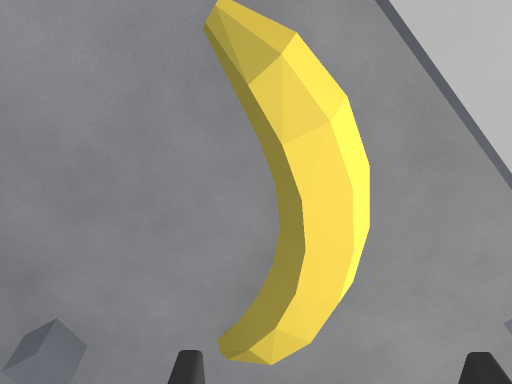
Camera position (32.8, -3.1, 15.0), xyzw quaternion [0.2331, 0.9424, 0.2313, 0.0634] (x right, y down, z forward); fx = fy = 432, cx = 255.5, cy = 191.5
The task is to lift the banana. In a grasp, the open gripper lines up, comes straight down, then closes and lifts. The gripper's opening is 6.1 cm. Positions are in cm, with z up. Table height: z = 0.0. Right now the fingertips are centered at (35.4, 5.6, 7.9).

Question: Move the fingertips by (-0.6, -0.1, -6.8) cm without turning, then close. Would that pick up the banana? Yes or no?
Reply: Yes

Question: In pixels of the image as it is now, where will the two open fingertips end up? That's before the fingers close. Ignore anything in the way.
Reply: (239, 222) and (401, 222)
